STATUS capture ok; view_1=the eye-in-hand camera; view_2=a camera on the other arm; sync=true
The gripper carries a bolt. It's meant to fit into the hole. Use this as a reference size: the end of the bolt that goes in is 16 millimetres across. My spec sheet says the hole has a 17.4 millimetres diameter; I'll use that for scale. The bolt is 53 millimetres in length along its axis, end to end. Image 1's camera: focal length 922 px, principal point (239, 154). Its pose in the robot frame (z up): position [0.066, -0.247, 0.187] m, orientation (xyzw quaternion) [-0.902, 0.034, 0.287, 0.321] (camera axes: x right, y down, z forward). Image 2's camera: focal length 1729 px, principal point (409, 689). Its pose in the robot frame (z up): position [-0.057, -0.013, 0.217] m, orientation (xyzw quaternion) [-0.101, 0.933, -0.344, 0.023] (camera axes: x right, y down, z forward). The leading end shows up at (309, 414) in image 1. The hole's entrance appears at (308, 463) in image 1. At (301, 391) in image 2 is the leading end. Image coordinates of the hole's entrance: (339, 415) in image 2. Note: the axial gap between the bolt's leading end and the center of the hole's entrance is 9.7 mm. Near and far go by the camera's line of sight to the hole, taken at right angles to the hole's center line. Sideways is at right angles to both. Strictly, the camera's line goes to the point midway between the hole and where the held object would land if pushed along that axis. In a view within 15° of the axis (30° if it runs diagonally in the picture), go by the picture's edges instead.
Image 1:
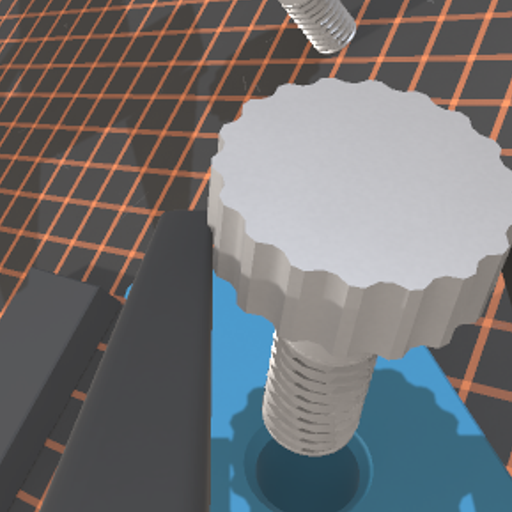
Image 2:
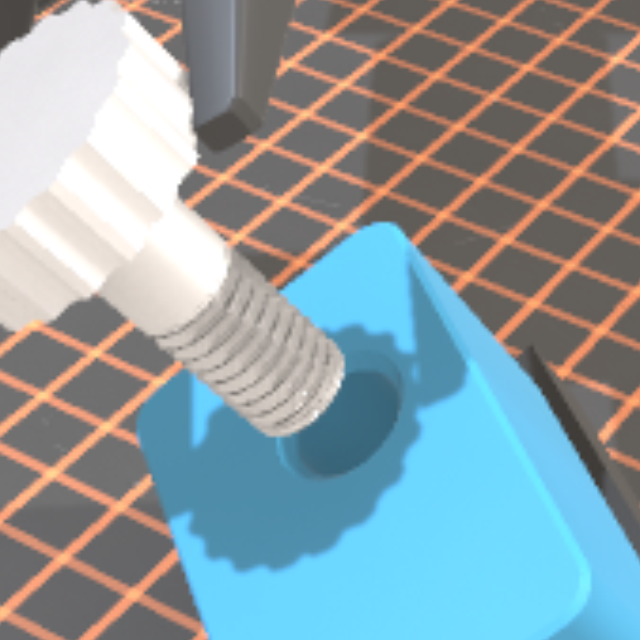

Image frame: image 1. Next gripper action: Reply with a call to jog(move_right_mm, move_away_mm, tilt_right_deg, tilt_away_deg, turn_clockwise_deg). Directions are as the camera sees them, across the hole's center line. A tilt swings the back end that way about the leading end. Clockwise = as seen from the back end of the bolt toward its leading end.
jog(0.5, -2.3, -5, 5, 0)
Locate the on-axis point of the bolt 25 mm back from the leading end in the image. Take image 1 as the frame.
(332, 316)
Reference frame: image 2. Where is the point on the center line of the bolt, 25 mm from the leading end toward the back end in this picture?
(176, 279)
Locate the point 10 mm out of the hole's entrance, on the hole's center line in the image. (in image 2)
(298, 377)
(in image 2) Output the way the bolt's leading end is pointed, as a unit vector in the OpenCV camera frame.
[0.59, 0.45, 0.67]
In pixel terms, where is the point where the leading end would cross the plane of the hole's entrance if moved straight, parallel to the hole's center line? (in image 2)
(340, 427)
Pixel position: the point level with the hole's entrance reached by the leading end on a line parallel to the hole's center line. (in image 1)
(306, 451)
